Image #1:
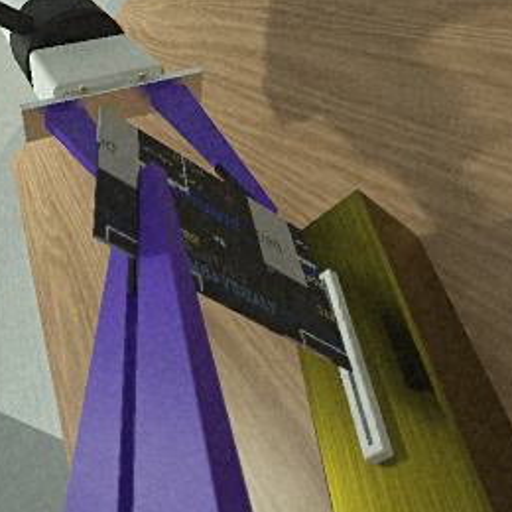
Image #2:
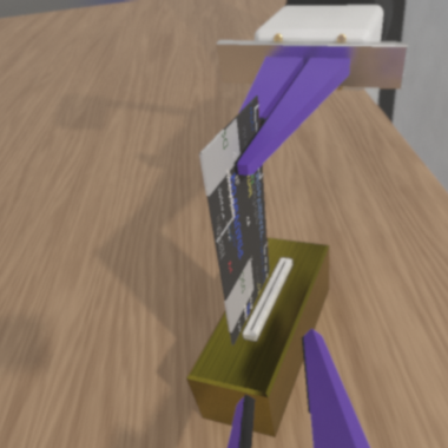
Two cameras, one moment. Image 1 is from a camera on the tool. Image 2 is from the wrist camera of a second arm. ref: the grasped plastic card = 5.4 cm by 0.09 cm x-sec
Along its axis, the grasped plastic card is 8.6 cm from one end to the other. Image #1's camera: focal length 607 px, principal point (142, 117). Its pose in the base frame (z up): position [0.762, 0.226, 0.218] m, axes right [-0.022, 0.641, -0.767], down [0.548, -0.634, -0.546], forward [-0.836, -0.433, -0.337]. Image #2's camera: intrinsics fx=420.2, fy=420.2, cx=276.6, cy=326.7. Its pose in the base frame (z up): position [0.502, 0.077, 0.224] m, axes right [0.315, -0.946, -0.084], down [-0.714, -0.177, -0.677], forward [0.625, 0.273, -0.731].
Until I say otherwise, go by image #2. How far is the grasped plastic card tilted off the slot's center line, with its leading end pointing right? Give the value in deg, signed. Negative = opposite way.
-3
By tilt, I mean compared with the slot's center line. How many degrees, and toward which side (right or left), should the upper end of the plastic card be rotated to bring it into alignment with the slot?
3° to the left
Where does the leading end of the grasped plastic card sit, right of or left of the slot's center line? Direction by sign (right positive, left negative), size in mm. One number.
-9.4
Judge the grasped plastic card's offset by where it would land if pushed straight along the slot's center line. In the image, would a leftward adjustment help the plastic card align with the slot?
No
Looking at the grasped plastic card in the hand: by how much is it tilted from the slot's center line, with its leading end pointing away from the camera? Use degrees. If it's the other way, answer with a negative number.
-1
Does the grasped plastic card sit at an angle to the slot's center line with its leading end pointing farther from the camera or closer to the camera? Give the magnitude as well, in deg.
Closer, 1°
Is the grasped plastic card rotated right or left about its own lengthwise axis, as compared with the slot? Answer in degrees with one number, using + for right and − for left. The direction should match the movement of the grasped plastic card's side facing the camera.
2
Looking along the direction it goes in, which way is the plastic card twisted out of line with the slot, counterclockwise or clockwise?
It's twisted 2° counterclockwise out of line.
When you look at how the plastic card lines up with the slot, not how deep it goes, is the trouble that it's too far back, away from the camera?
No
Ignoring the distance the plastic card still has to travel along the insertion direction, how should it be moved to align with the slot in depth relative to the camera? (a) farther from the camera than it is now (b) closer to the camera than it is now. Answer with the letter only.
a
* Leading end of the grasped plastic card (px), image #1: (324, 293)
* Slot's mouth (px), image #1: (343, 351)
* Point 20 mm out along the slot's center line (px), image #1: (297, 321)
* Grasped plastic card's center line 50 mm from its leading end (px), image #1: (202, 222)
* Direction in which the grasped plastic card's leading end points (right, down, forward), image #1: [0.79, 0.50, 0.36]
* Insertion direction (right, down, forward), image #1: [0.77, 0.55, 0.34]
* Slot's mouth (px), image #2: (269, 293)
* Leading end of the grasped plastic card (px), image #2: (252, 305)
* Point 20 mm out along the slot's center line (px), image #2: (265, 262)
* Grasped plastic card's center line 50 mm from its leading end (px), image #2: (242, 214)
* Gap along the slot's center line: 5.8 mm
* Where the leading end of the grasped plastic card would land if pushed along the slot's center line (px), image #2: (253, 313)
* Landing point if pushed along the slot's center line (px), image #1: (336, 301)
